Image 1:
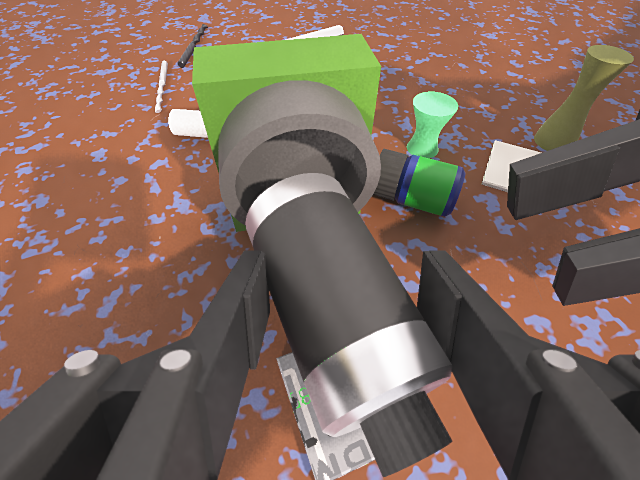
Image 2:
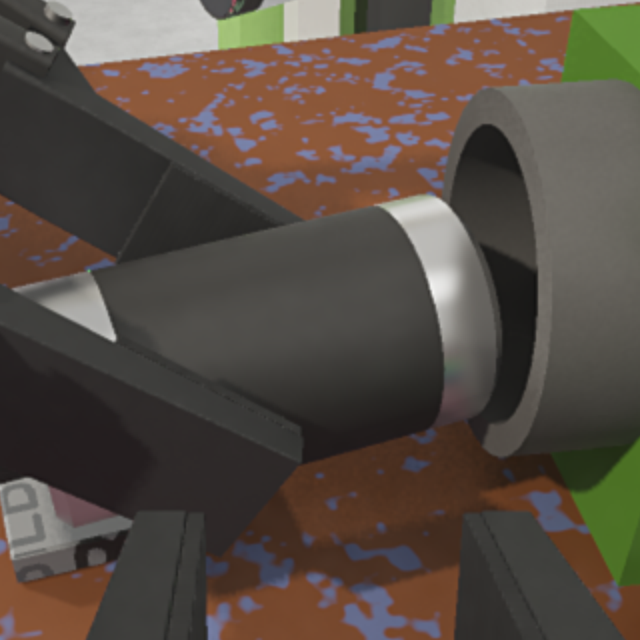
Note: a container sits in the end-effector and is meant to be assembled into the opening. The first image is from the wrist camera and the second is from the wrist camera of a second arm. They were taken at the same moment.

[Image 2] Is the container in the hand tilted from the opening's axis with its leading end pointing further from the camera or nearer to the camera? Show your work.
If it were straight, the container would be seen about 74° from end-on
It's seen about 66° from end-on
Its back end leans 74 - 66 = 8° nearer to the camera, so its leading end points further from the camera
Final answer: further
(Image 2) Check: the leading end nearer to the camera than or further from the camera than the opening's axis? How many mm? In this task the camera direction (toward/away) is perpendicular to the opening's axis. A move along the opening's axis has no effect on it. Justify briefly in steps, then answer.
Image 2: leading end at (452, 306), opening at (486, 278)
Image 1: leading end at (294, 209), opening at (302, 186)
Let g be the gap along the axis, d the offset away from image 2's camera, and s the offset downward in image 2
s ≈ 3.9 mm
In image 2 it looks 5.6 mm out along the axis: 0.95 g + 0.3 d = 5.6
In image 1 it looks -4.8 mm across the axis (right is positive): -0.9 d + 0.43 s = -4.8
Solving: g = 3.6 mm, d = 7.2 mm
Final answer: further, 7.2 mm
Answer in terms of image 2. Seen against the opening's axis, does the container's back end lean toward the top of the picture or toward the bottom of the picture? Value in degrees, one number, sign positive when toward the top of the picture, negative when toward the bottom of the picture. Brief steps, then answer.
Leading end at (452, 306)
30 mm back along its center line: (280, 349)
If it were straight, that would be at (271, 321)
The difference has a component of 28.7 px toward the bottom of the picture
At about 6.29 px/mm, that's 28.7 / 6.29 = 4.6 mm
Its back end leans asin(4.6 / 30) = 9° that way, so its leading end points toward the top of the picture
Final answer: -9
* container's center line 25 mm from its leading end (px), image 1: (322, 264)
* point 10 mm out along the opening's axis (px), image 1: (307, 206)
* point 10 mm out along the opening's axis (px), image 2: (423, 283)
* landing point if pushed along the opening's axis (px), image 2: (473, 304)
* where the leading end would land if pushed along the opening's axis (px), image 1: (293, 201)
